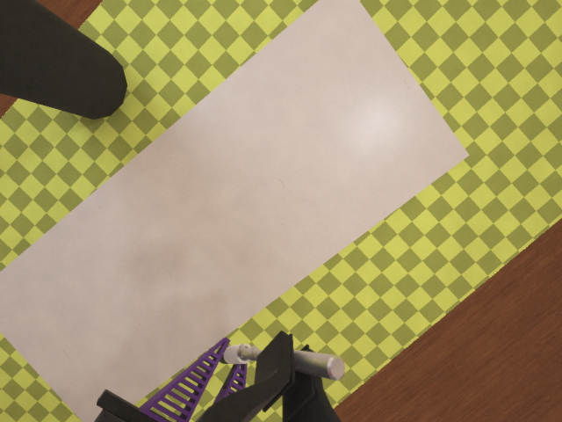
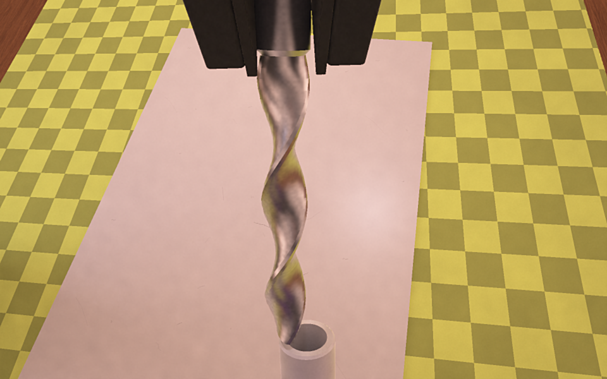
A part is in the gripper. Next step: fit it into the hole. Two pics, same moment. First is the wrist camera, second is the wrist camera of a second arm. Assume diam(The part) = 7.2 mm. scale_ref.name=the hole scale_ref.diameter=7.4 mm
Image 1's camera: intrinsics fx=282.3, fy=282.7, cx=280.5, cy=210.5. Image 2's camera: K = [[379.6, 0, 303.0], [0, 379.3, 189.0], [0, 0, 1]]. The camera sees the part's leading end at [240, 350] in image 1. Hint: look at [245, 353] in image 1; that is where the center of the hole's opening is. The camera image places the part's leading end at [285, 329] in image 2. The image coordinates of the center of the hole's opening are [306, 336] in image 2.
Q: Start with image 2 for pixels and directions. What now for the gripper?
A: Swing the part's rear end 2.0 deg left and 4.9 deg away from the camera, pivoting on its leading end. Shift the part 4 mm right. Then guide it straight in.
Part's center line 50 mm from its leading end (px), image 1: [282, 357]
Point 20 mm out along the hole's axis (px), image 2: [304, 239]
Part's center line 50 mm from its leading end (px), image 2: [283, 33]
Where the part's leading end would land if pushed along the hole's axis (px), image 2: [286, 338]
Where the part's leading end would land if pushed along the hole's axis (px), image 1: [239, 350]

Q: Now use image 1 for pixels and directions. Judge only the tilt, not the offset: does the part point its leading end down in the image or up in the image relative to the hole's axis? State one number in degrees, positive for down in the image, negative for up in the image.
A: -5.2

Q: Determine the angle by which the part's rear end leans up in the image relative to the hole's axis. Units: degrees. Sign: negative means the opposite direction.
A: -5.2
